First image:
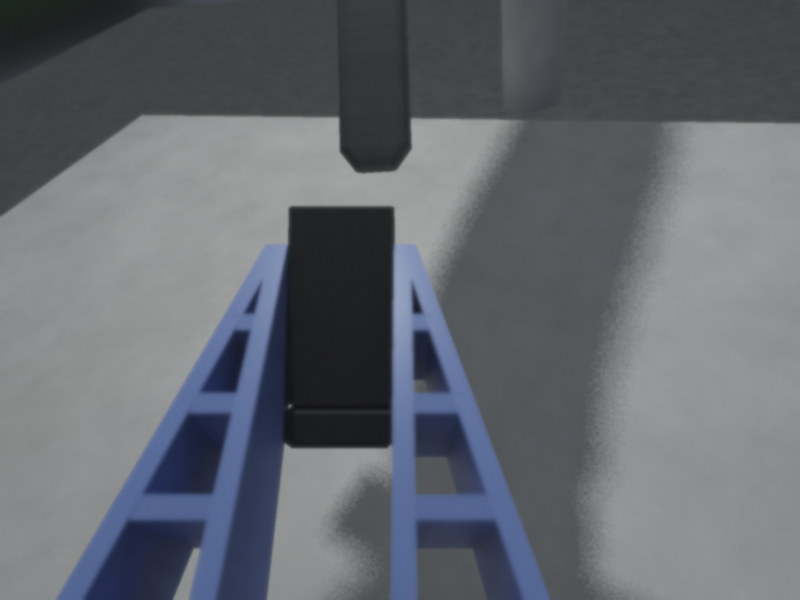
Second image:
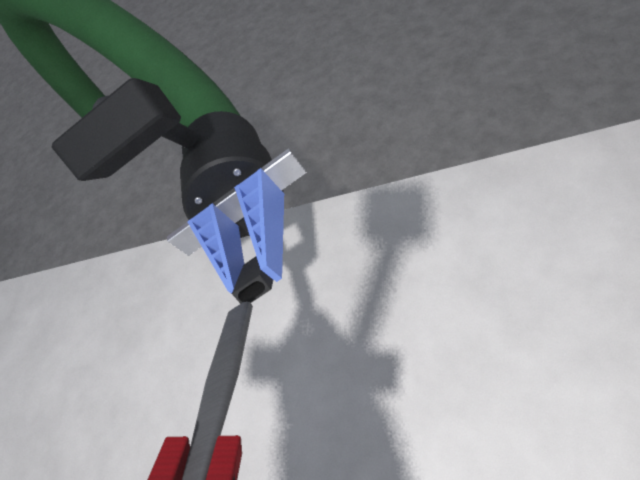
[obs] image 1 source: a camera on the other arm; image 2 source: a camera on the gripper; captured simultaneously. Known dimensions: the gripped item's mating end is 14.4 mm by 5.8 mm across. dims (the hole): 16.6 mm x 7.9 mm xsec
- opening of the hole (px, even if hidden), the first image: (344, 213)
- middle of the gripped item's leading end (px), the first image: (376, 169)
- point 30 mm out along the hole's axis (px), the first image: (346, 67)
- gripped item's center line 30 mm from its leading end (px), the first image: (372, 29)
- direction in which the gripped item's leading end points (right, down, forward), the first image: [0.03, 0.99, -0.12]
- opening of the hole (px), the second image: (251, 291)
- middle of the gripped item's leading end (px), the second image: (241, 307)
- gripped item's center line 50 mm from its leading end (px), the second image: (225, 365)
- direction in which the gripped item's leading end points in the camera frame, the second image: [-0.06, -0.31, 0.95]
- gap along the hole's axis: 9.3 mm
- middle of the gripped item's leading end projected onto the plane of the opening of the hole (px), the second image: (243, 298)
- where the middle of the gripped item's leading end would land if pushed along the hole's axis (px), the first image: (375, 214)

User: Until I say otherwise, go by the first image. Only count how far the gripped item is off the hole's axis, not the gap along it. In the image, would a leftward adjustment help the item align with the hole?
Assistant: Yes

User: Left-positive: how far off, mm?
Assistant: -6.0 mm

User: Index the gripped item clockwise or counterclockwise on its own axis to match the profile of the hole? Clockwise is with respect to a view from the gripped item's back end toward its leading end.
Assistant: counterclockwise

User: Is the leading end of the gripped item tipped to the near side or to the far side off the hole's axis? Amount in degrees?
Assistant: near side, 1°

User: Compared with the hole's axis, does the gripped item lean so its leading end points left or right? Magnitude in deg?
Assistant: right, 2°

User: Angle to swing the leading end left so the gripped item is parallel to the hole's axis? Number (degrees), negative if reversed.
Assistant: 2

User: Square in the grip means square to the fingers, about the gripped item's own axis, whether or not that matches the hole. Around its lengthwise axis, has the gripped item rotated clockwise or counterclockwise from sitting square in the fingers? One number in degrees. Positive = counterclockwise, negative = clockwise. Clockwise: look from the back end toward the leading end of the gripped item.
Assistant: 31

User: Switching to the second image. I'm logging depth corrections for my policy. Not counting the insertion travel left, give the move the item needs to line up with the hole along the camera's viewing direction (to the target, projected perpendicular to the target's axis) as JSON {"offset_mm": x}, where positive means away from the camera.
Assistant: {"offset_mm": -5.4}

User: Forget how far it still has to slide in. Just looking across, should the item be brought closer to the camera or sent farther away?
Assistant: closer
